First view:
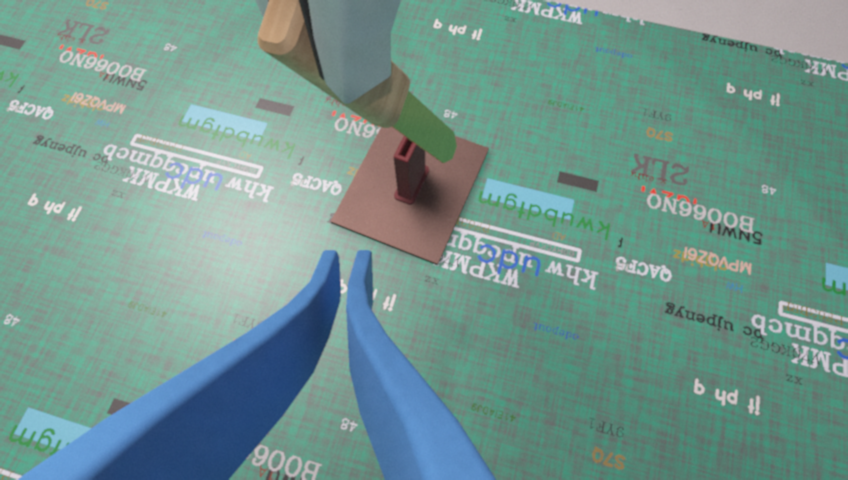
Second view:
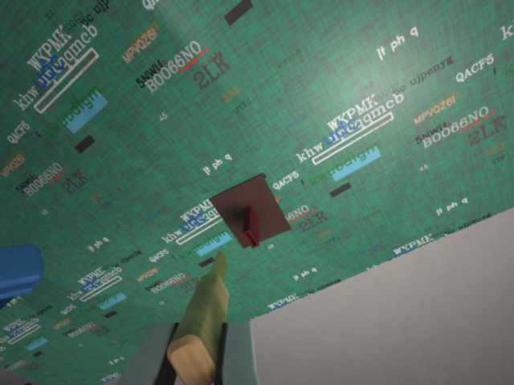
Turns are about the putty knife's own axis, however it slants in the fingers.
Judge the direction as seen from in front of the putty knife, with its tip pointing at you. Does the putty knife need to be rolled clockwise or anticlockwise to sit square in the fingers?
Anticlockwise

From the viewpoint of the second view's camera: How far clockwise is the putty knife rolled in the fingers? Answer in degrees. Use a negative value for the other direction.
-28

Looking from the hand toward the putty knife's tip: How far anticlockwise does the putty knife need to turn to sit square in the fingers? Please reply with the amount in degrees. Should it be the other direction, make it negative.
-28
